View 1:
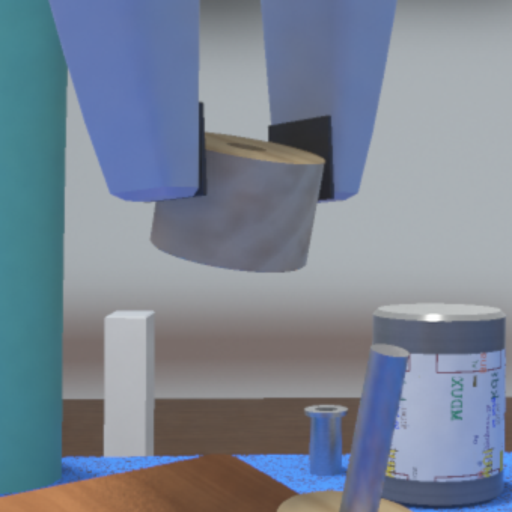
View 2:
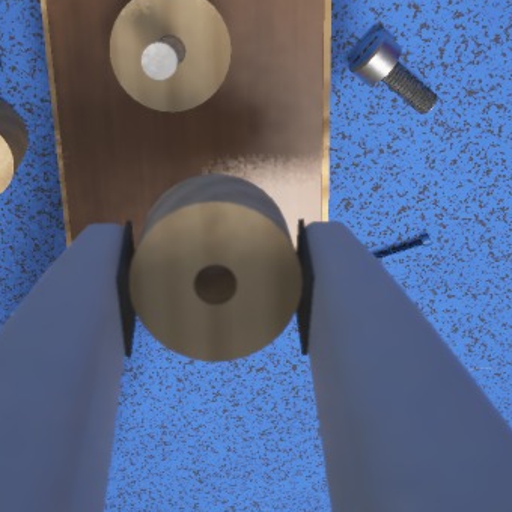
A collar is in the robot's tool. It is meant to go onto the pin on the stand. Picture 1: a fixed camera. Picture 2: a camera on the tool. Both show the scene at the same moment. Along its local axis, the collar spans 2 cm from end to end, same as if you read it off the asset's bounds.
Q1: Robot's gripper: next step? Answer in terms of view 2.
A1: Shift the collar 11.0 mm left and 34.8 mm up in the image. Then push it straight on.
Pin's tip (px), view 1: [390, 350]
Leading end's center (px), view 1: [229, 251]
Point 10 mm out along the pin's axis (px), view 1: [400, 296]
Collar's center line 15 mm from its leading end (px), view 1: [242, 173]
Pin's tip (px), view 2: [159, 61]
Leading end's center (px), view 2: [215, 245]
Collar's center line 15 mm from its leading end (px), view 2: [215, 273]
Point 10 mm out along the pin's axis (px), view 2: [154, 65]
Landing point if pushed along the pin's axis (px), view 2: [215, 231]
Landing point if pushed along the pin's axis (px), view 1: [221, 296]
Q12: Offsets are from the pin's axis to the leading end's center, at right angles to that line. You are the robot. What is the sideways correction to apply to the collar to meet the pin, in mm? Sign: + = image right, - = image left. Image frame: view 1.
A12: +31.9 mm
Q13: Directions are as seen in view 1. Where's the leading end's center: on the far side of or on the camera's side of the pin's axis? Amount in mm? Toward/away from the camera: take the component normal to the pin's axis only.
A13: 17.7 mm to the far side
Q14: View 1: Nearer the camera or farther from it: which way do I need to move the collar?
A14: Nearer the camera.
